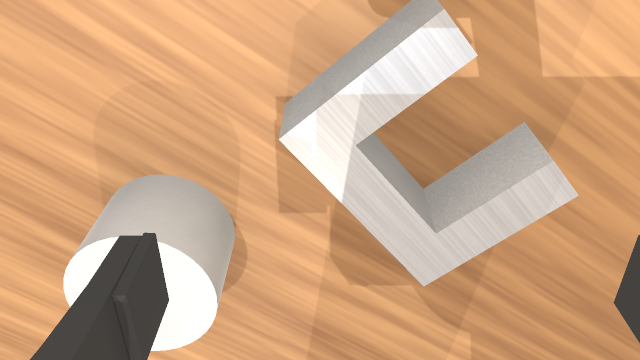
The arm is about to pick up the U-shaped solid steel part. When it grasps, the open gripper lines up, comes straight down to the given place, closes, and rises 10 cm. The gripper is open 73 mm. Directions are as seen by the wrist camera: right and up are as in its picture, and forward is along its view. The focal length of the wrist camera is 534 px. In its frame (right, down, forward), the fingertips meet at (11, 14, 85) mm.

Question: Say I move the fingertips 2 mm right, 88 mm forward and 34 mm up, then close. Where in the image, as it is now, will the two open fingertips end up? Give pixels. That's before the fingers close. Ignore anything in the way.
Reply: (249, 117) and (475, 116)

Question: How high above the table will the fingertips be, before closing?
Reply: 10 mm

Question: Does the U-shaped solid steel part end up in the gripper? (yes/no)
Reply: yes
